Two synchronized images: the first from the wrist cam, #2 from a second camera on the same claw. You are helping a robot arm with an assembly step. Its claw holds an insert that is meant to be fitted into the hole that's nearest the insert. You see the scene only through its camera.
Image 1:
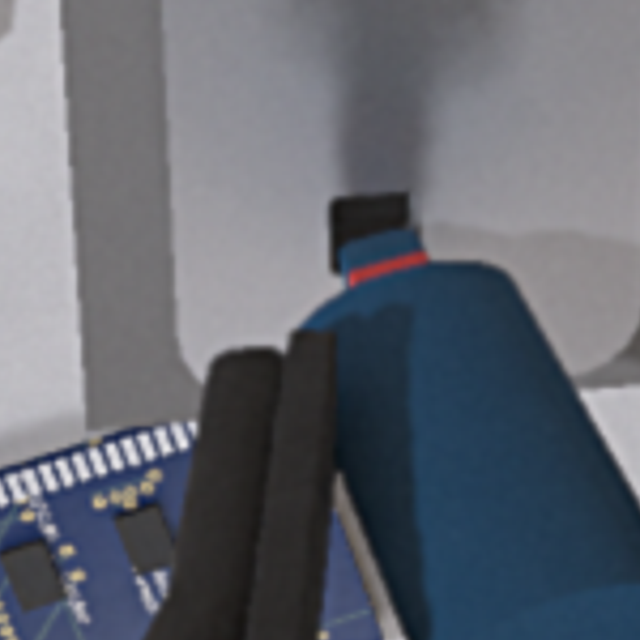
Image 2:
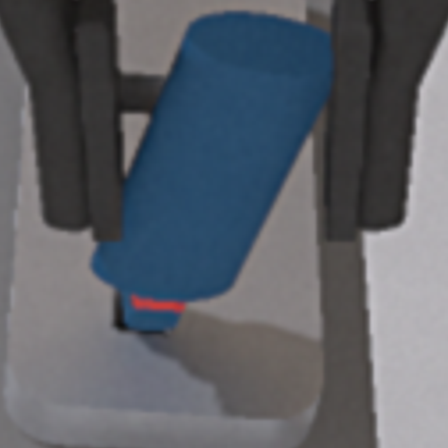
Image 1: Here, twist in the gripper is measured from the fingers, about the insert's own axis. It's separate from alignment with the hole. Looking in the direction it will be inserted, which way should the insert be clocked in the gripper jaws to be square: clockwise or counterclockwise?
Clockwise
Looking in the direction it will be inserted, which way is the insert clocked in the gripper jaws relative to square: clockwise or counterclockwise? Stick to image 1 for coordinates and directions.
Counterclockwise
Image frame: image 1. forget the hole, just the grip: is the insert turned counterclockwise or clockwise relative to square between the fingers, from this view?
counterclockwise
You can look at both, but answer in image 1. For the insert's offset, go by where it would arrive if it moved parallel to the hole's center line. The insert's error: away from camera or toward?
Away from the camera.
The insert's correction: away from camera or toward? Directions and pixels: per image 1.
Toward the camera.
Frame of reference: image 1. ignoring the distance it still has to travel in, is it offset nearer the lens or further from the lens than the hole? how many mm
further from the lens, 1.2 mm
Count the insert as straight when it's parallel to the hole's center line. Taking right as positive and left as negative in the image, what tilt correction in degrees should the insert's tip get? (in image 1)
10°
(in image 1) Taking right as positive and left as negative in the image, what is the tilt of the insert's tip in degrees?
-10°
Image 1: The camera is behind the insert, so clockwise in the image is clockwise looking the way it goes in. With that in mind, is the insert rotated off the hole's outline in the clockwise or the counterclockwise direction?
It's rotated off in the counterclockwise direction.
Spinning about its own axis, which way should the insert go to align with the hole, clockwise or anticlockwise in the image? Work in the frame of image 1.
It should go clockwise.
